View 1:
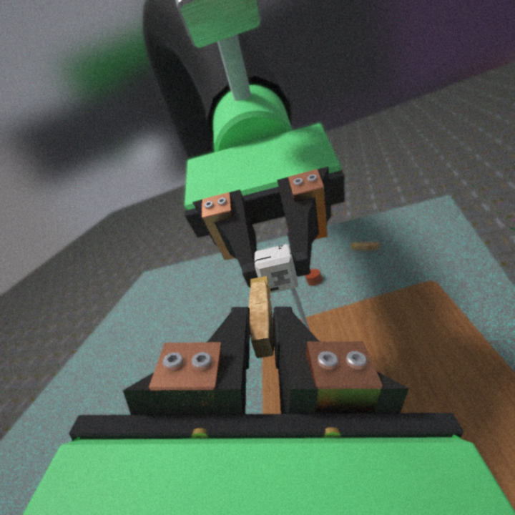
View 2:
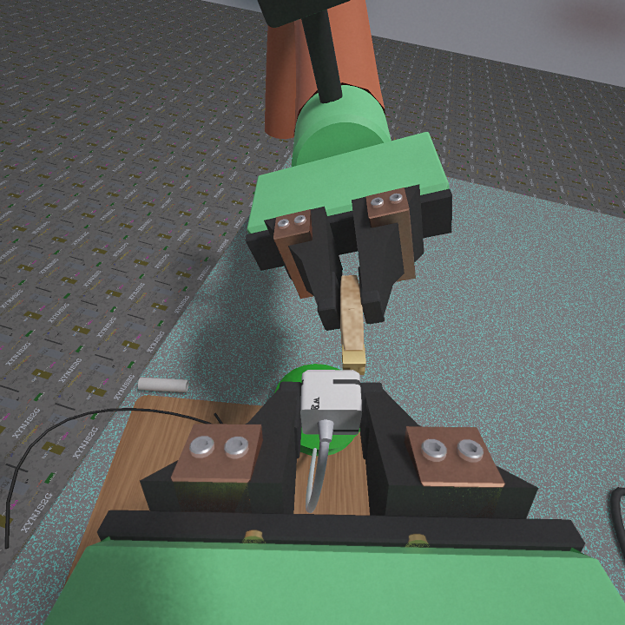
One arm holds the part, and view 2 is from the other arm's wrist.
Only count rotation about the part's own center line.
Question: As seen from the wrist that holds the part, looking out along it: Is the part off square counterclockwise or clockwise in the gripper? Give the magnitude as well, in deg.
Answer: counterclockwise, 13°
